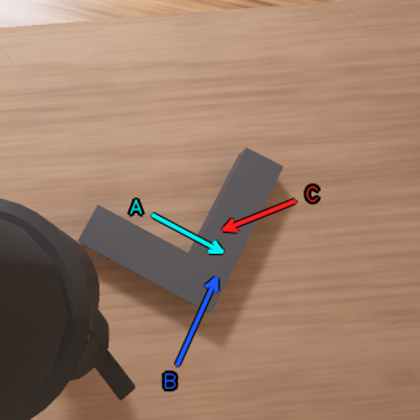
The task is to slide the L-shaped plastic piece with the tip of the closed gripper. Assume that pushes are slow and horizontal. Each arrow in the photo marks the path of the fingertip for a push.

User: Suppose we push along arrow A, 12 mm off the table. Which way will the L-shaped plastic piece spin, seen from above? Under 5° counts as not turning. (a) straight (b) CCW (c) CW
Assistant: a

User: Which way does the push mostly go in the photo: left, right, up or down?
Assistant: right
